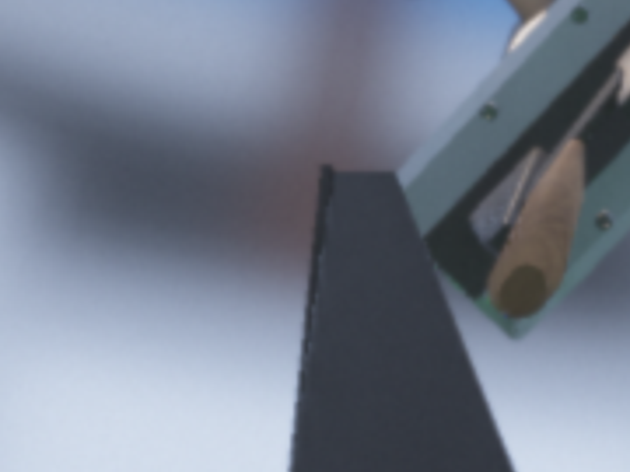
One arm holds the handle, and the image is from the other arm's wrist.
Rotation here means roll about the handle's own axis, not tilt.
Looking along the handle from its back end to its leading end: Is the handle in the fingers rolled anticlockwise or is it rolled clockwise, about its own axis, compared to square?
Clockwise
